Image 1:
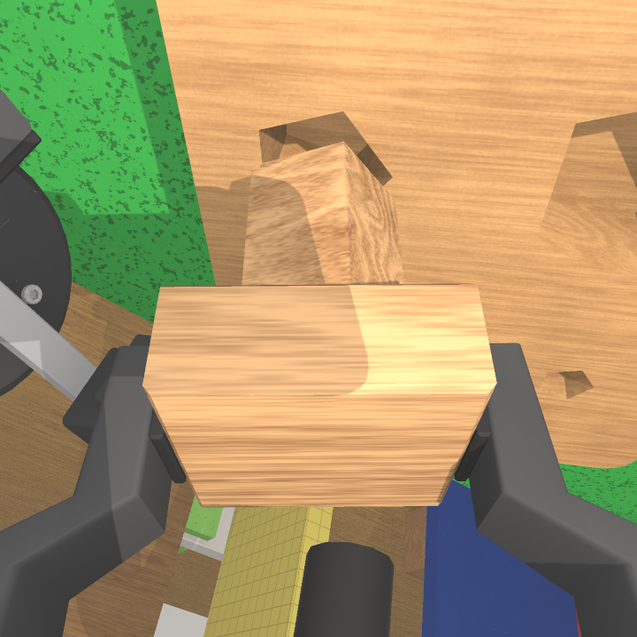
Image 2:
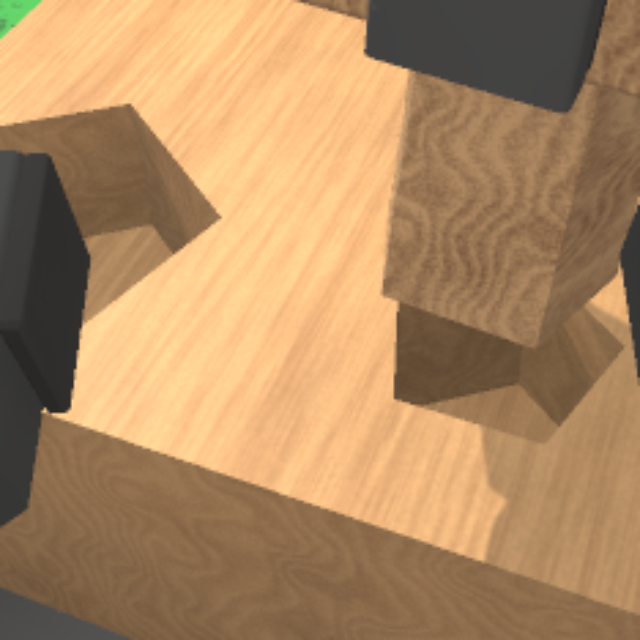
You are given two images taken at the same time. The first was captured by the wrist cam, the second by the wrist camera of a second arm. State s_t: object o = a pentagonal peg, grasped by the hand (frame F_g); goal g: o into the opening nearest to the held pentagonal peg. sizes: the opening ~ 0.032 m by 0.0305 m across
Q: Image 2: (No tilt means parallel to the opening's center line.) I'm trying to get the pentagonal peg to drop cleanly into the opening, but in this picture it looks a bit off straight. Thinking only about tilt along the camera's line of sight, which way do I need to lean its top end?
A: Toward the camera

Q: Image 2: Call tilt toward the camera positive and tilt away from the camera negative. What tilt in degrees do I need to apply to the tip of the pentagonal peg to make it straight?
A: -8°

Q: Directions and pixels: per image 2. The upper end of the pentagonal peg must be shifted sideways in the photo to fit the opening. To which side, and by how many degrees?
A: Left, 6°

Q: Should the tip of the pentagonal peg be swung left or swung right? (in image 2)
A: It should be swung right.

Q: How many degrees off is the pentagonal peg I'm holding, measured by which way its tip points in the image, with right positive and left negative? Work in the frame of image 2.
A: -6°

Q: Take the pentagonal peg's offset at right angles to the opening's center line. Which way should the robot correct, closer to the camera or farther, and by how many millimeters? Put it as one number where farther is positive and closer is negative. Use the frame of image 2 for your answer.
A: -2.1 mm

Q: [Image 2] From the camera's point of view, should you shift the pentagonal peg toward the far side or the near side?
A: The near side

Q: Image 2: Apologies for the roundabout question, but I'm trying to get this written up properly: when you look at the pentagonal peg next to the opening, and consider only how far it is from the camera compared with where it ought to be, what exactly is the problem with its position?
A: It's too far from the camera

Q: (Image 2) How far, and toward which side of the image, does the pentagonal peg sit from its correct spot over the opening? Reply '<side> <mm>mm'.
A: left 2.0mm

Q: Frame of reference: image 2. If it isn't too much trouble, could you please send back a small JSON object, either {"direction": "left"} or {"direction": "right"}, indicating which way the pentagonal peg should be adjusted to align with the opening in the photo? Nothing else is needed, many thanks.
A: {"direction": "right"}
